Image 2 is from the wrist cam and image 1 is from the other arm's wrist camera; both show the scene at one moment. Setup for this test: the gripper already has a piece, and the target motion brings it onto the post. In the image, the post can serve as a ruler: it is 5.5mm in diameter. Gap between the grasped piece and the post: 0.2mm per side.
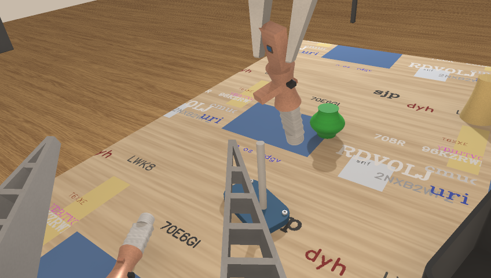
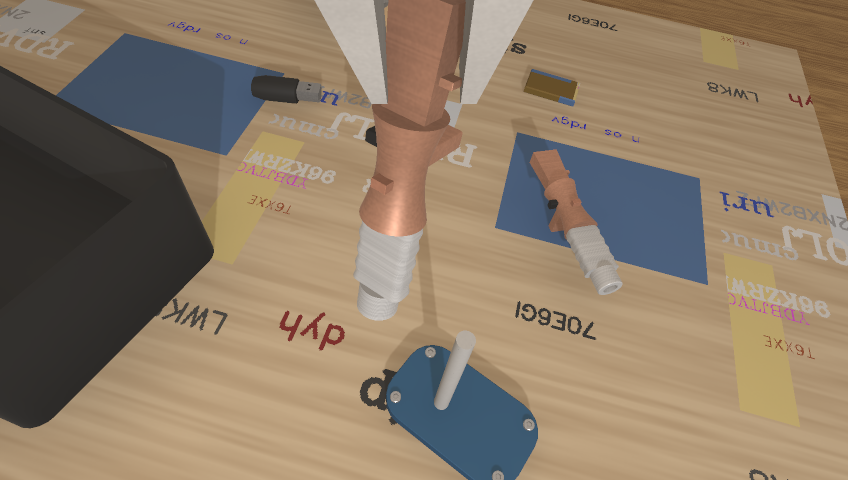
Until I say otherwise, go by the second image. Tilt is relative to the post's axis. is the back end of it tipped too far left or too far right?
right
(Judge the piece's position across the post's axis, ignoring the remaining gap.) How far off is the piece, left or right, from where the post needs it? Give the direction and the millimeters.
24.7 mm left
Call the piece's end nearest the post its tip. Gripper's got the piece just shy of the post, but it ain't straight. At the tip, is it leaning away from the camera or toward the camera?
Toward
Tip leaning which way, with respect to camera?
Toward the camera.
